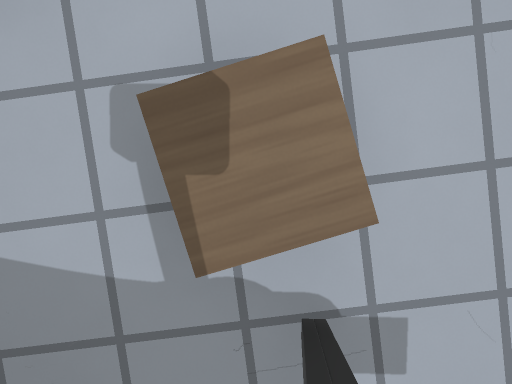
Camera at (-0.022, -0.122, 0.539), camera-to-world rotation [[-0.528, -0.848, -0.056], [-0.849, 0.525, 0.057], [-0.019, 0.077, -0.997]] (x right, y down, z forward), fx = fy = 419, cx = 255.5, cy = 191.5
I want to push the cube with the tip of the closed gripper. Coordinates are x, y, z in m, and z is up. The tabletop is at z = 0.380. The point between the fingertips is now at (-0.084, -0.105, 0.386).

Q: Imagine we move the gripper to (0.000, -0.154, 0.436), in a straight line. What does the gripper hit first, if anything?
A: The cube

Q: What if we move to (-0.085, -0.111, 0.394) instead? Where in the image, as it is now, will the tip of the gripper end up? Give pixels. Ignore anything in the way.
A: (331, 329)

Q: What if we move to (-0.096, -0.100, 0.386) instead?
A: (318, 359)
